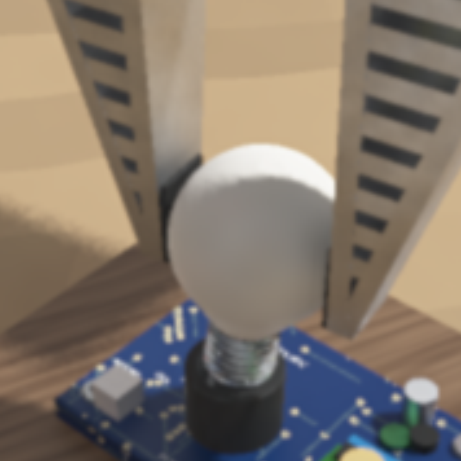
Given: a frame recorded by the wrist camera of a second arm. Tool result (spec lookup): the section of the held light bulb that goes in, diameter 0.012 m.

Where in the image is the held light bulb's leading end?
[239, 362]
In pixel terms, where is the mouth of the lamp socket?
[235, 364]
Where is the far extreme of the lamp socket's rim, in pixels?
[235, 338]
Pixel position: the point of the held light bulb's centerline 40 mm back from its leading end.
[271, 173]
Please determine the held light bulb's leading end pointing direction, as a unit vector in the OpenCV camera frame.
[-0.09, 0.66, 0.74]
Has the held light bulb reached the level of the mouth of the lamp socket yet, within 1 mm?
Yes
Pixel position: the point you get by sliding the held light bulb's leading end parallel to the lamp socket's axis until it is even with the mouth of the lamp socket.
[238, 365]
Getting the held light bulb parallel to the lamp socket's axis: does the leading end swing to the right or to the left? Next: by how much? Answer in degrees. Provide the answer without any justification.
Right, 6°
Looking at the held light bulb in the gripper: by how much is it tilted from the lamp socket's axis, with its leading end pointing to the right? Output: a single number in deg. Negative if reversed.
-6
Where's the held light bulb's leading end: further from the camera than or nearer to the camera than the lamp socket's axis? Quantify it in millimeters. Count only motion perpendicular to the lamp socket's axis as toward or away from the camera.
Nearer, 0.3 mm
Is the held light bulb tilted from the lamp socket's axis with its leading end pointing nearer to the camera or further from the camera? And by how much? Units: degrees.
Further, 4°
